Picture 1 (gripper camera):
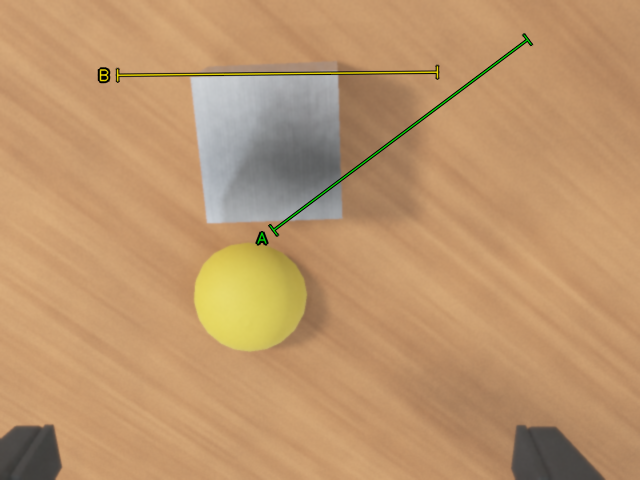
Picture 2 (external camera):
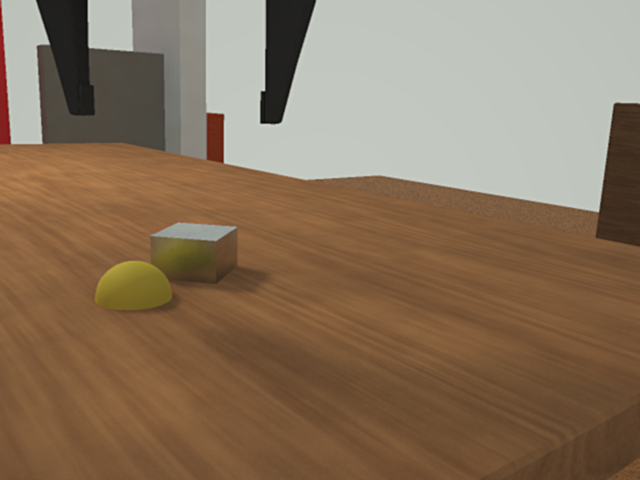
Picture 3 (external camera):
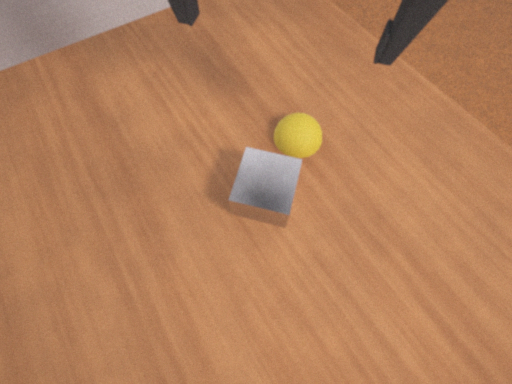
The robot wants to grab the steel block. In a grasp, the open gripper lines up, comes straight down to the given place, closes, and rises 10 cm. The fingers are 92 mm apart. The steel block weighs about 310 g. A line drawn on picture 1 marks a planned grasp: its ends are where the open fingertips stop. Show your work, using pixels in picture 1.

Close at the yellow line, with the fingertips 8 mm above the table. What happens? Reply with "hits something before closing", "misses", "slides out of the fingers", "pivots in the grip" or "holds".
Open fingertips: [117, 75] and [437, 72]
Way in: clear.
The fingers overlap it by 16 mm from their tips.
Width at the pads: 38 mm
Once gripped, the pads press on it head-on.
Weight: about 310 g
Center of mass: [273, 140], 19 mm horizontally from the middle of where it's gripped
The pads can hold that.
Answer: holds
